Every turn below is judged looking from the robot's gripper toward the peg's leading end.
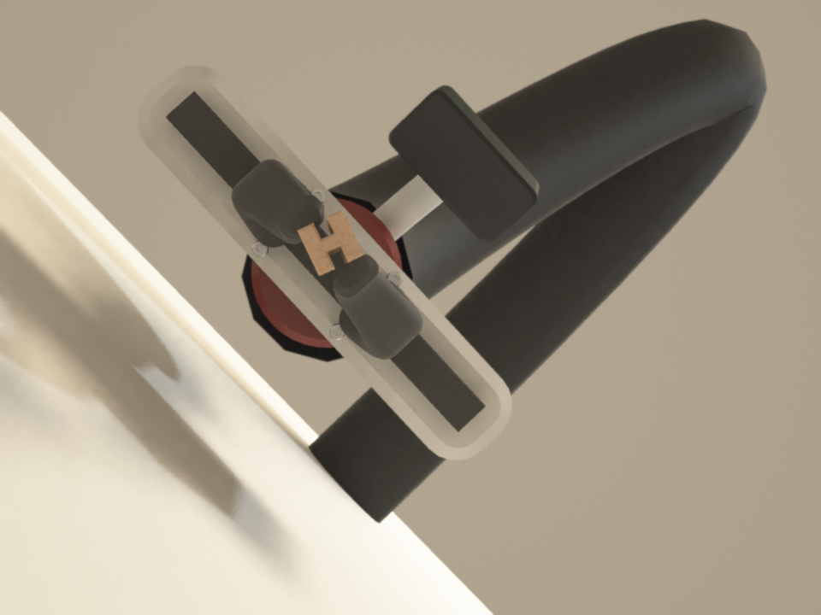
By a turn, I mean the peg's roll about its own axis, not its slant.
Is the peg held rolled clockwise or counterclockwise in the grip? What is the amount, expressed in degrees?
Counterclockwise, 17°

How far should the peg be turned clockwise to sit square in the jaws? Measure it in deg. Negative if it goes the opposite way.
17
